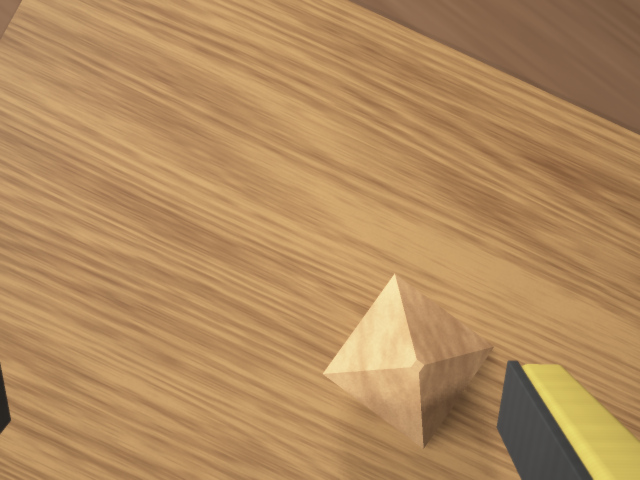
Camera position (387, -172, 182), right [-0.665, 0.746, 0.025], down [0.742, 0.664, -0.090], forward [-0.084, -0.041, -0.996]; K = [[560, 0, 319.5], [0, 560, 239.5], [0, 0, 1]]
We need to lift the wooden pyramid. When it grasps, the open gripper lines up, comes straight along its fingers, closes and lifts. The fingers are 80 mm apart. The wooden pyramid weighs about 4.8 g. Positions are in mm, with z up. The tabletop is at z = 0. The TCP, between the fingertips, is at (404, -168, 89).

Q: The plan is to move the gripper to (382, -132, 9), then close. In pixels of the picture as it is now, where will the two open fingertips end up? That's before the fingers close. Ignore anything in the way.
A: (284, 364) and (544, 369)

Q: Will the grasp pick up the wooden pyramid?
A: No.
